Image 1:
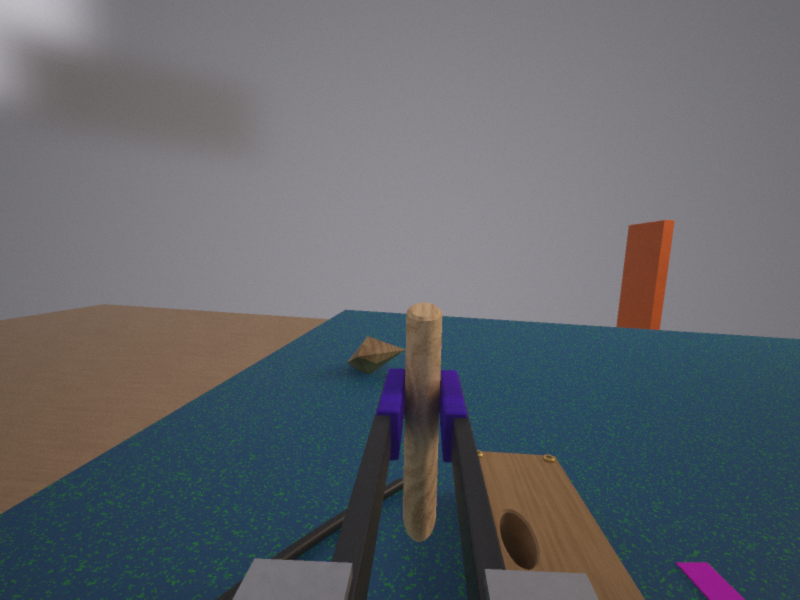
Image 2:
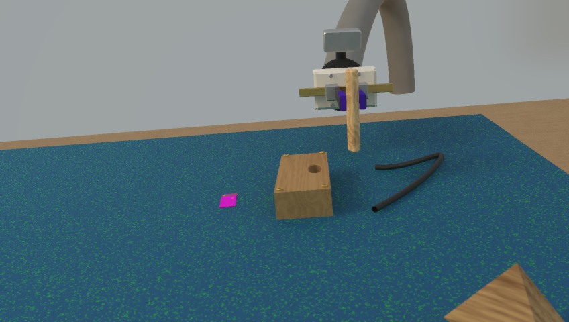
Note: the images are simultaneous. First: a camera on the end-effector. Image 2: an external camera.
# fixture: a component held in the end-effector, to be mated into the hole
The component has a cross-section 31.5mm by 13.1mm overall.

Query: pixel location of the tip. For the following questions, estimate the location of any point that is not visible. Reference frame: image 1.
[419, 513]
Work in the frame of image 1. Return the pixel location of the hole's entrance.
[517, 536]
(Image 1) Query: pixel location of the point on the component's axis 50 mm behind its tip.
[422, 394]
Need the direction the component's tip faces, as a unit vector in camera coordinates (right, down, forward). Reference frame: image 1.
[-0.02, 0.99, 0.15]
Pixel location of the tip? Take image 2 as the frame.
[354, 149]
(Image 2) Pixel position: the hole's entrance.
[315, 168]
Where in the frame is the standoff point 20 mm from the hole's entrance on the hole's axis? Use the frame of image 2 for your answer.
[313, 149]
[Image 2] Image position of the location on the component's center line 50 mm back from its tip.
[352, 102]
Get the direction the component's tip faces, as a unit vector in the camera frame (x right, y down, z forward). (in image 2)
[0.06, 0.97, 0.24]
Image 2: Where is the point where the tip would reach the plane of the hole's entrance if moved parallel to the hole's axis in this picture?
[354, 162]
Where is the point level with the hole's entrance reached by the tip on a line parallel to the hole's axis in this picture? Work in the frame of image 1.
[417, 546]
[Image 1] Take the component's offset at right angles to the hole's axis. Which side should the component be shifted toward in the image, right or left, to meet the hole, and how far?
Right, 40 mm
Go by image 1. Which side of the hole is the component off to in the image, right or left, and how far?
Left, 40 mm
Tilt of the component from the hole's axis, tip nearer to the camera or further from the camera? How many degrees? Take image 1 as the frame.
further, 2 deg
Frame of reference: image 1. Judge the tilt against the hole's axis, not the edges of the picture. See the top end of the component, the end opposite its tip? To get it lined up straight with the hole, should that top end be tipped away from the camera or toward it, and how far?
Away from the camera, 2 degrees.
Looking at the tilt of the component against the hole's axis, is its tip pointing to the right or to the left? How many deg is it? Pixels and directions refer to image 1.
right, 2 deg
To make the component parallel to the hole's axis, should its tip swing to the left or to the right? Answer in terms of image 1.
left
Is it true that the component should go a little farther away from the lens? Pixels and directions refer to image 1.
Yes
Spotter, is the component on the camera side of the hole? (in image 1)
Yes
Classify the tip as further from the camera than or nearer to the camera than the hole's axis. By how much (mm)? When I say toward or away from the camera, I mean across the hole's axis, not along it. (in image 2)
further, 11 mm
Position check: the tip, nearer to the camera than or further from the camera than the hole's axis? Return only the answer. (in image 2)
further
